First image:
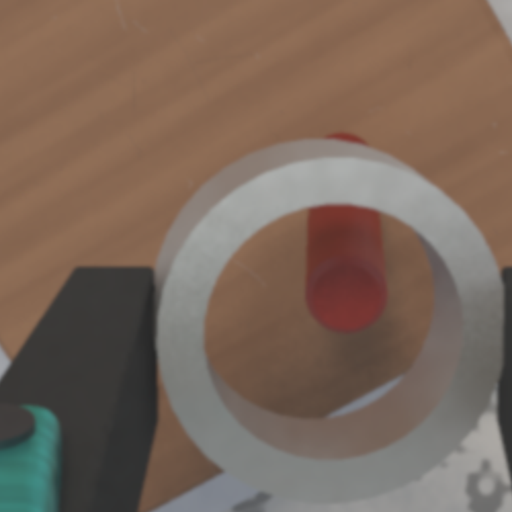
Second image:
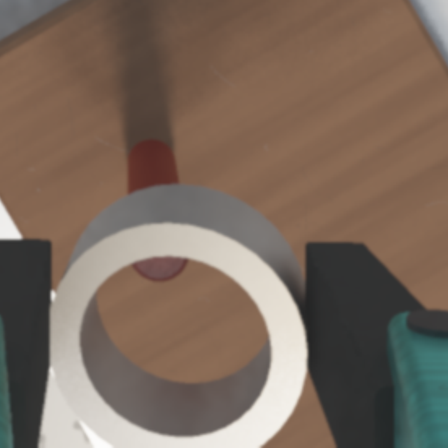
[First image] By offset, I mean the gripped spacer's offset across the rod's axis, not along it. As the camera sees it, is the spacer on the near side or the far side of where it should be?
the near side
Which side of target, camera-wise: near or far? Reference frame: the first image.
Near.
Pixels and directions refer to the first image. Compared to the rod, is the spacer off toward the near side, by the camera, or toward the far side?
Toward the near side, 2.3 mm.
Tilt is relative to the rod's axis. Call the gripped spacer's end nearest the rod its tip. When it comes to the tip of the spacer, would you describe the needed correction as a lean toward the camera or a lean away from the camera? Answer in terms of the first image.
Toward
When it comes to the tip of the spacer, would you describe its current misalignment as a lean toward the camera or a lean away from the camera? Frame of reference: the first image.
Away
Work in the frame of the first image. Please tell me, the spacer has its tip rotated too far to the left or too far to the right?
Too far to the left.
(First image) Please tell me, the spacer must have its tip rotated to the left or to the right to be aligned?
To the right.
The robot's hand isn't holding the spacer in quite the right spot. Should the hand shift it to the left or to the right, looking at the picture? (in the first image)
It should shift it to the right.
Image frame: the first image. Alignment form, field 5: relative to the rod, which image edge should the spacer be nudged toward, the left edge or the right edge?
Right edge
